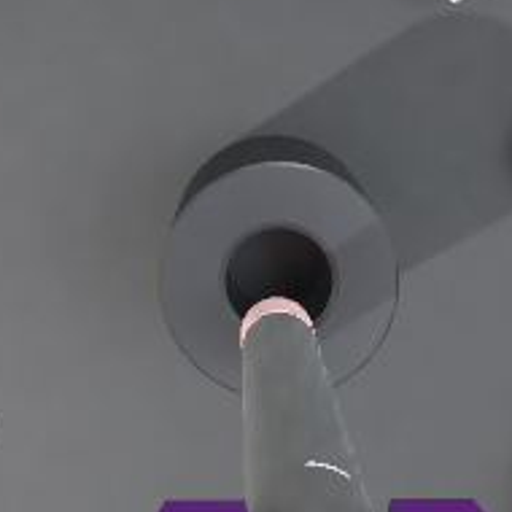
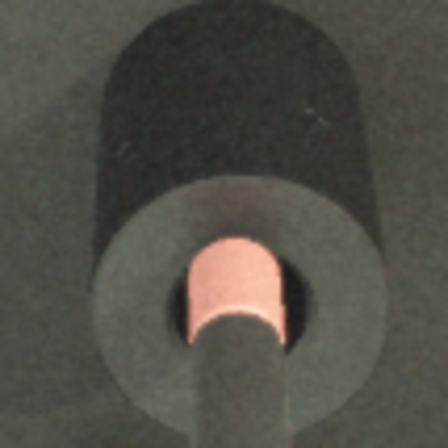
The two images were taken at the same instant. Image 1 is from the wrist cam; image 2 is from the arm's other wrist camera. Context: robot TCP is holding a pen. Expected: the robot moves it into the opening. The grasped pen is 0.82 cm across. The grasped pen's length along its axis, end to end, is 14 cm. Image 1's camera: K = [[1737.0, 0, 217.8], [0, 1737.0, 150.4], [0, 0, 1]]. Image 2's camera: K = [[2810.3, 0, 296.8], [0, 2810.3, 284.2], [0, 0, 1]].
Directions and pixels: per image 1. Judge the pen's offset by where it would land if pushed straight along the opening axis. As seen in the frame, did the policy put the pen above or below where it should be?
Below
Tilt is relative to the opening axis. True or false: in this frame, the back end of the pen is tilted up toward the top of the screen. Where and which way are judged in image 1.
True
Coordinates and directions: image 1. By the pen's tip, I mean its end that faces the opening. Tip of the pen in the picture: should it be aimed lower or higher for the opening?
higher
